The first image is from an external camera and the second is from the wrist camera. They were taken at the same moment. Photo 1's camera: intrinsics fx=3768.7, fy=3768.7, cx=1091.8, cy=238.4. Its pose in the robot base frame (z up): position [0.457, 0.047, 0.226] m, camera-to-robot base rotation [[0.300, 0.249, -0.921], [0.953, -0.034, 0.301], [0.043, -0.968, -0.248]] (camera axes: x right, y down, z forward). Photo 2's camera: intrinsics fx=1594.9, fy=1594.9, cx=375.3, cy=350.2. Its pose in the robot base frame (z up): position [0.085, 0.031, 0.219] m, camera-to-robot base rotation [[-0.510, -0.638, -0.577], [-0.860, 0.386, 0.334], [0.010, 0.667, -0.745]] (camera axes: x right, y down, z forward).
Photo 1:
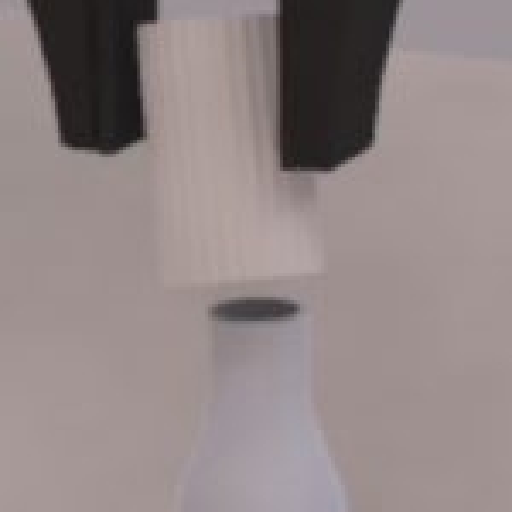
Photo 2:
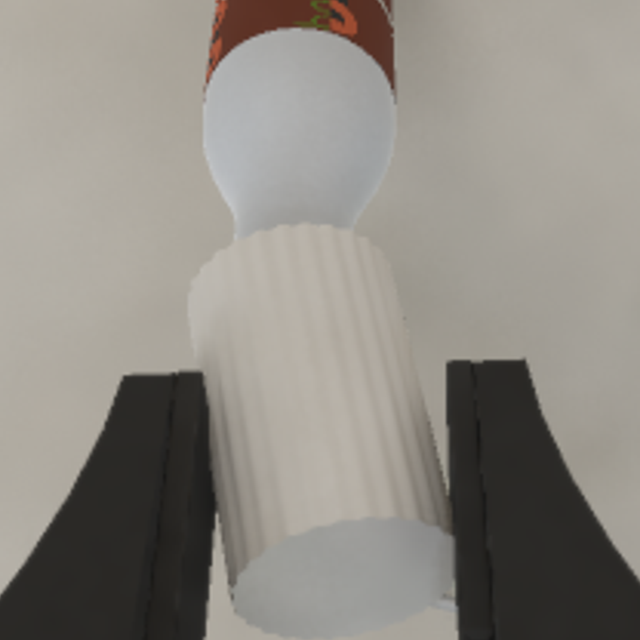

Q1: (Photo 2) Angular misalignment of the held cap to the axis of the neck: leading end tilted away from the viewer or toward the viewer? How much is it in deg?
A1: toward, 10°
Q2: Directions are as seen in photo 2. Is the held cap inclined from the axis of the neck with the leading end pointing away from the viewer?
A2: no
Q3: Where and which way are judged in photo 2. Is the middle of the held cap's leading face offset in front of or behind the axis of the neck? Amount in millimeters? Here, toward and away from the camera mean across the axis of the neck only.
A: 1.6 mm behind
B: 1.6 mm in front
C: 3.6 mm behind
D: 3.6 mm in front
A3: D
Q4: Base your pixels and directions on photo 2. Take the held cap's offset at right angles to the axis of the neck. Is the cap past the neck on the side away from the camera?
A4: No
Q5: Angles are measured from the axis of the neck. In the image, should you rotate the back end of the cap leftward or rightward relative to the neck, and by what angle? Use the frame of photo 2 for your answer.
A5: Leftward, 11°
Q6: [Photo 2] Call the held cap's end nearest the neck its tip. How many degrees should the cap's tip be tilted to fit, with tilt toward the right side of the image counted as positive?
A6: 11°
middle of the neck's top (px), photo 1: [258, 309]
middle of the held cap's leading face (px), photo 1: [243, 278]
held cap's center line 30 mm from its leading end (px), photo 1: [220, 32]
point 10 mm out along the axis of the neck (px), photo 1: [257, 230]
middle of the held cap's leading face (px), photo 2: [290, 293]
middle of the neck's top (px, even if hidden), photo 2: [291, 291]
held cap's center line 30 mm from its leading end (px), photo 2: [345, 566]
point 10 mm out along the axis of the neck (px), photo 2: [288, 359]
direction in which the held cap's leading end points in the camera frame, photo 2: [-0.18, -0.78, 0.60]
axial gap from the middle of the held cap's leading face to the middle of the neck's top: 4.8 mm
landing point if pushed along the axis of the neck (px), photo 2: [292, 262]
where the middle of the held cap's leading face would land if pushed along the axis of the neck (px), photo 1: [243, 316]
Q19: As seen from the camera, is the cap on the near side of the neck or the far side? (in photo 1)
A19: near
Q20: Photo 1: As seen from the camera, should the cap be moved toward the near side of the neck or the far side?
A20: far
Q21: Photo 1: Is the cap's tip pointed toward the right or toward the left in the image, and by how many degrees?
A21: Toward the right, 5°
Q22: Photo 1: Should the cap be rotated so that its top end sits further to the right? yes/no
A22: yes
